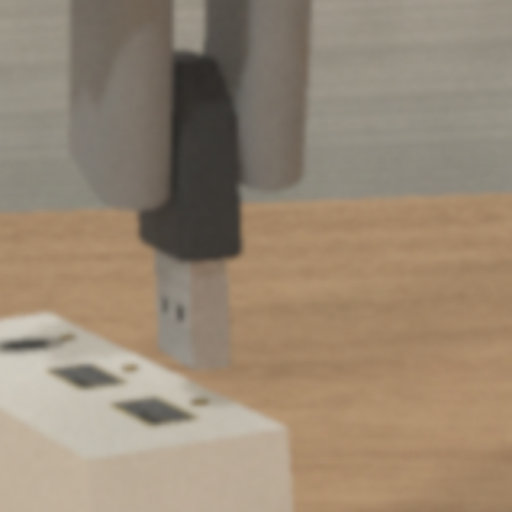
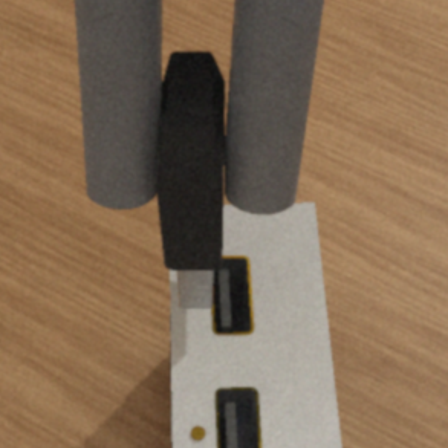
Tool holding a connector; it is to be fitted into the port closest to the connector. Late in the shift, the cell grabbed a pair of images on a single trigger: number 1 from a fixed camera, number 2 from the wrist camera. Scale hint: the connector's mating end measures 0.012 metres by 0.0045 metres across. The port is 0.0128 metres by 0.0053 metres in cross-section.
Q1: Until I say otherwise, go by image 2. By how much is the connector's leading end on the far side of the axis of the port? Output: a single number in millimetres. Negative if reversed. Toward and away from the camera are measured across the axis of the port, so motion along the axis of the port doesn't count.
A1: 0.0
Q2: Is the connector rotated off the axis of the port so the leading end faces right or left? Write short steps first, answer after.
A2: Leading end at [197, 272]
30 mm back along its center line: [190, 111]
If it were straight, that would be at [200, 112]
The difference has a component of 9.5 px left
At about 9.53 px/mm, that's 9.5 / 9.53 = 1.0 mm
Its top leans asin(1.0 / 30) = 2° that way, so its leading end points right
Answer: right
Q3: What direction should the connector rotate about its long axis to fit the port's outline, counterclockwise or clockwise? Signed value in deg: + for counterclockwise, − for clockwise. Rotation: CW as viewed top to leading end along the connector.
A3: 3
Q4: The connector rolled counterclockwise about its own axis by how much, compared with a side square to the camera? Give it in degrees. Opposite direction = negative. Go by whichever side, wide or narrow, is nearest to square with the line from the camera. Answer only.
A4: -3
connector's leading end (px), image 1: [194, 358]
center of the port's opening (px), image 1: [153, 411]
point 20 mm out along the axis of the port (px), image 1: [139, 230]
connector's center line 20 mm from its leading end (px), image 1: [186, 177]
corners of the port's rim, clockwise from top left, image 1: [110, 404], [155, 397], [197, 418], [151, 426]
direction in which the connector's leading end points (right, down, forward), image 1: [0.05, 0.99, 0.16]
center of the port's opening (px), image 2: [231, 294]
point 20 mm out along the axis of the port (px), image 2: [239, 207]
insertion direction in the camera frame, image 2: [0.02, 0.42, 0.91]
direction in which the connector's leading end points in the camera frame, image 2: [0.05, 0.42, 0.91]
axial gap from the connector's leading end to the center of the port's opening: 5.2 mm
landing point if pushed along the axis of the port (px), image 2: [196, 292]
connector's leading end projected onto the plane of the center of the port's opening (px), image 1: [198, 405]
